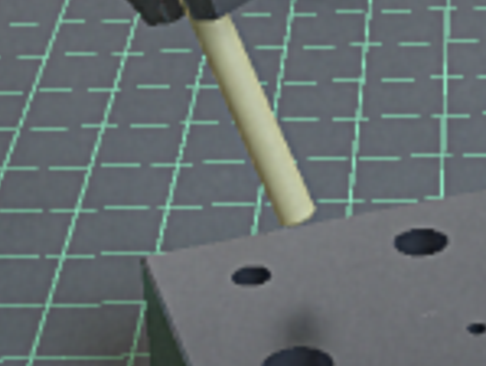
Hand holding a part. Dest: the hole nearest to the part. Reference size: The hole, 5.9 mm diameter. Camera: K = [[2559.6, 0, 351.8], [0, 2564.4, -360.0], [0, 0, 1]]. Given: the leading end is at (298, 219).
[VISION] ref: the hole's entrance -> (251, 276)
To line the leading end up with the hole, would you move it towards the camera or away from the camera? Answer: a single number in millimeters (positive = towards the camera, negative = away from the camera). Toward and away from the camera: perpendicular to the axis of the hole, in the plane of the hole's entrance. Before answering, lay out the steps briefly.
Leading end at (298, 219), hole at (251, 276)
Gap along the axis ≈ 7.9 mm
Pushed straight in, it lands at (302, 268)
Its miss has a component of 3.0 px away from the camera
Scale that way ≈ 3.48 px/mm
Offset = 3.0 / 3.48 = 0.9 mm
=> 0.9
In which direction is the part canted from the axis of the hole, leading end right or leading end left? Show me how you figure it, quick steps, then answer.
Leading end at (298, 219)
30 mm back along its center line: (216, 33)
If it were straight, that would be at (284, 29)
The difference has a component of 69.0 px left
At about 7.01 px/mm, that's 69.0 / 7.01 = 9.8 mm
Its tail end leans asin(9.8 / 30) = 19° that way, so its leading end points right
=> right
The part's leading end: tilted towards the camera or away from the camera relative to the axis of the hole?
towards
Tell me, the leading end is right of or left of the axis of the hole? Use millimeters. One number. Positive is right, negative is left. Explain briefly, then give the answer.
Leading end at (298, 219), hole at (251, 276)
Gap along the axis ≈ 7.9 mm
Pushed straight in, it lands at (302, 268)
Its miss has a component of 51.1 px right
Scale that way ≈ 6.87 px/mm
Offset = 51.1 / 6.87 = 7.4 mm
=> 7.4
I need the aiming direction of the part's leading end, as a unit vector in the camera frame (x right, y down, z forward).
[0.39, 0.91, 0.11]
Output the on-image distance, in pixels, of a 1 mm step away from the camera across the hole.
3.5
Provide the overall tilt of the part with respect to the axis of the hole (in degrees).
22
